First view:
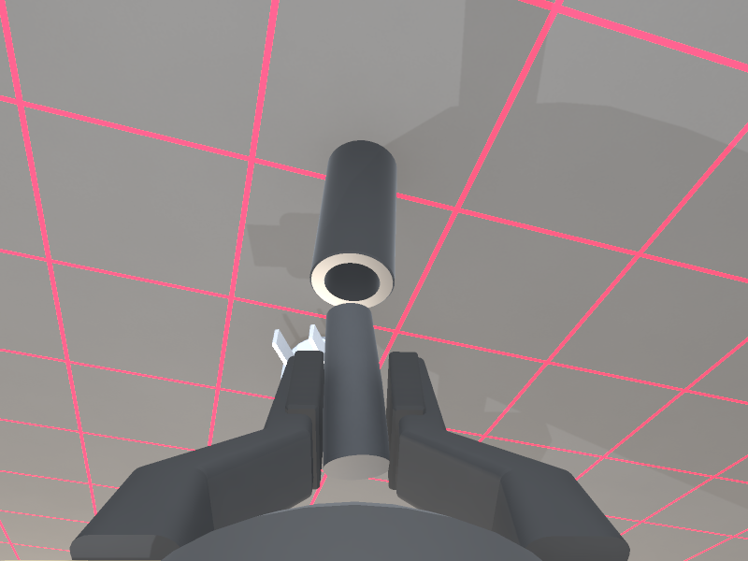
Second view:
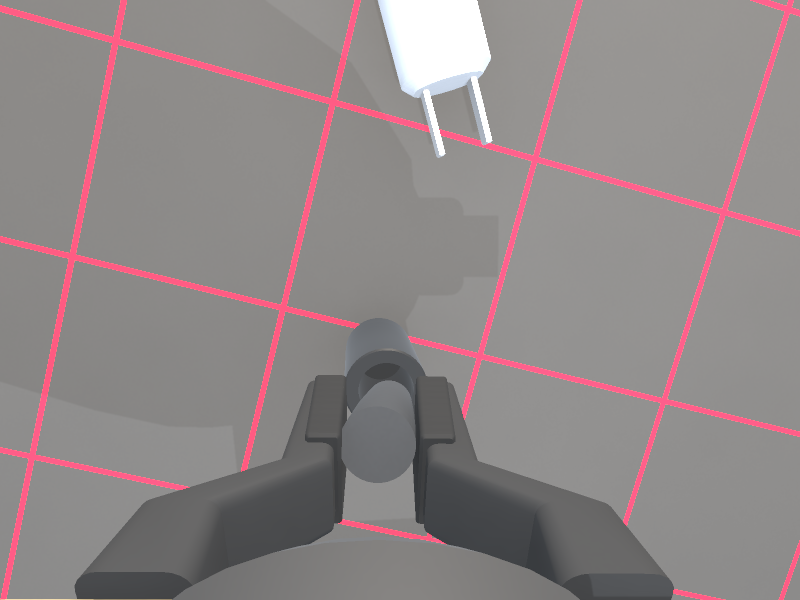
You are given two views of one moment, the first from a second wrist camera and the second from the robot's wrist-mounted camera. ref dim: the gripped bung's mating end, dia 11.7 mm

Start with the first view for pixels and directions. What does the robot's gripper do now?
Swing the gripped bung's rear end 7° to the left and 5° toward the viewer, pivoting on its tip. Then guide it straight in.
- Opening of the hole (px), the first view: [352, 282]
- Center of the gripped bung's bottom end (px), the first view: [349, 316]
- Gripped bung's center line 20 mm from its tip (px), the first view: [353, 401]
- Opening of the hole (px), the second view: [386, 390]
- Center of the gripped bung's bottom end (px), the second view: [388, 403]
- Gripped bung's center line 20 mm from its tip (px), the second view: [382, 425]
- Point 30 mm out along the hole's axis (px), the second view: [395, 435]
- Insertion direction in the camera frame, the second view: [-0.07, -0.13, 0.99]
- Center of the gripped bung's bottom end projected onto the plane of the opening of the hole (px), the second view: [386, 390]
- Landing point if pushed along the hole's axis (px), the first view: [352, 282]
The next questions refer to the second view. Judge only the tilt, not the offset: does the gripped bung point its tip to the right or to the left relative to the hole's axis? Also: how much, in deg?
5° right
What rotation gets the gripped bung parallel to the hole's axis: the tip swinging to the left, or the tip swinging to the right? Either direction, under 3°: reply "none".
Left
